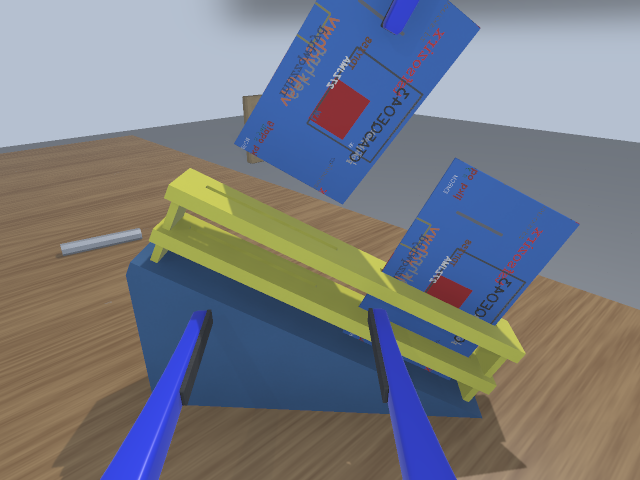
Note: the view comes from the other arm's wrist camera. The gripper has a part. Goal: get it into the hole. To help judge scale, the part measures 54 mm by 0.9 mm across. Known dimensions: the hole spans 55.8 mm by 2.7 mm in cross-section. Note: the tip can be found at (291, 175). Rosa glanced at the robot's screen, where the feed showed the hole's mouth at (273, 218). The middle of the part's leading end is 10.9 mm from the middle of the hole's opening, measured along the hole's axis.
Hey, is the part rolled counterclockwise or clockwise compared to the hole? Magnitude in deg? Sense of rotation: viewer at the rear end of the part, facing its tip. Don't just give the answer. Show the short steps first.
Across its tip, its midline runs from (237, 145) to (339, 202)
Matched to the hole, that would run from (239, 141) to (340, 208)
So it's rolled about 11° counterclockwise
Final answer: 11° counterclockwise
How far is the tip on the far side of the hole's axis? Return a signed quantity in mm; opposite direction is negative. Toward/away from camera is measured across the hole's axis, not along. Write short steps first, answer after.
Tip at (291, 175), hole at (273, 218)
Gap along the axis ≈ 10.9 mm
Pushed straight in, it lands at (280, 197)
Its miss has a component of 22.4 px farther from the camera
Scale that way ≈ 0.92 px/mm
Offset = 22.4 / 0.92 = 24.3 mm
Final answer: 24.3
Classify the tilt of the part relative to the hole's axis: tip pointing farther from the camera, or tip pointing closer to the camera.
Farther
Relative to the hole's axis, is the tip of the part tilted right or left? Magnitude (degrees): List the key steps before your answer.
Tip at (291, 175)
50 mm back along its center line: (360, 73)
If it were straight, that would be at (345, 62)
The difference has a component of 17.9 px right
At about 2.66 px/mm, that's 17.9 / 2.66 = 6.7 mm
Its rear end leans asin(6.7 / 50) = 8° that way, so its tip points left
Final answer: 8° left
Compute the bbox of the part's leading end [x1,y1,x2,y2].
[236, 144, 340, 203]
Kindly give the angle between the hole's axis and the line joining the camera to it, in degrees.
66
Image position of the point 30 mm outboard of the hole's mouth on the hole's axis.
(307, 149)
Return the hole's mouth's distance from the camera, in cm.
16.8 cm
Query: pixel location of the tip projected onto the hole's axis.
(285, 194)
